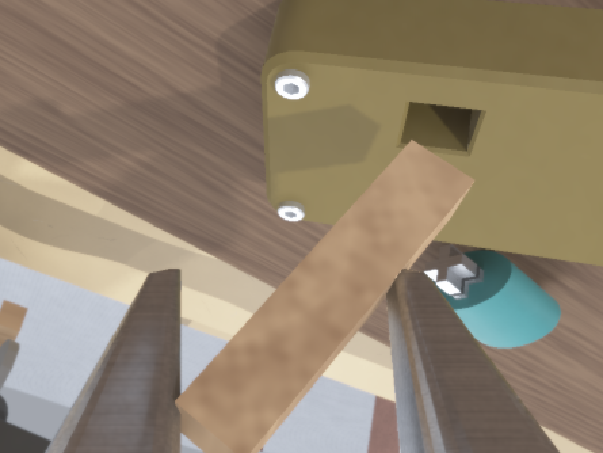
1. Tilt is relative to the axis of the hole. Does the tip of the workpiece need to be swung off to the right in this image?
No.
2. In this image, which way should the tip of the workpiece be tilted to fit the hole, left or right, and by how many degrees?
Left, 25 degrees
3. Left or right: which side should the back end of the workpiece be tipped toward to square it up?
Right
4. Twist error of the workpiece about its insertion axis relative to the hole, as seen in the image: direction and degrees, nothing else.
clockwise 8°
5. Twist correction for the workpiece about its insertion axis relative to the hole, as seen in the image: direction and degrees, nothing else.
counterclockwise 8°
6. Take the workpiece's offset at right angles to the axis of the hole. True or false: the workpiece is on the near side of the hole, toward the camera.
True
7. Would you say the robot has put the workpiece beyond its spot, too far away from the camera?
No
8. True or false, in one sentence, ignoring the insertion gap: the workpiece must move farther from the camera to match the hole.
True, it must move farther from the camera.
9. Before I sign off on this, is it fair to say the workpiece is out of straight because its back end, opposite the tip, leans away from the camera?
No
